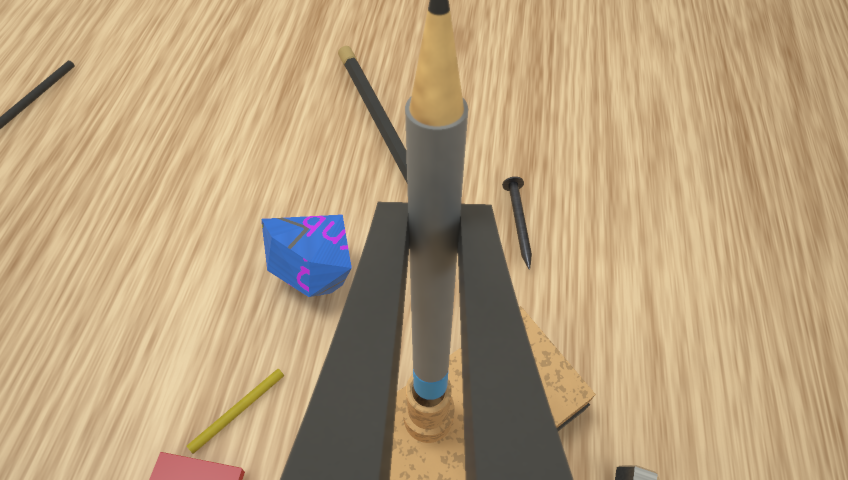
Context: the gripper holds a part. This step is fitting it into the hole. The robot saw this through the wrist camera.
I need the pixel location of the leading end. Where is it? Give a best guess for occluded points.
(430, 384)

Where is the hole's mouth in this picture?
(428, 389)

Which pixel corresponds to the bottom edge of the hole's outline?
(428, 406)

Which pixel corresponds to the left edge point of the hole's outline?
(411, 389)

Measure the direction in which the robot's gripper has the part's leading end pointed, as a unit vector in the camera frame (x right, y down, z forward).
[-0.01, 0.61, 0.79]

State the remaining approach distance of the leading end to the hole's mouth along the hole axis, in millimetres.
8.8 mm

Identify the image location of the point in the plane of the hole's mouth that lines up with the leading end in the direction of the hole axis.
(430, 392)

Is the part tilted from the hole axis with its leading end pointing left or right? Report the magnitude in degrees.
0°

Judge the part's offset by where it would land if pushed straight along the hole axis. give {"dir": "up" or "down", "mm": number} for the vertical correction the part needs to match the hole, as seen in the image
{"dir": "up", "mm": 0.9}

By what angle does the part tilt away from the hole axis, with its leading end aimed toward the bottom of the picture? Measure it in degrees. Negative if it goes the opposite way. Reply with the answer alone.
9
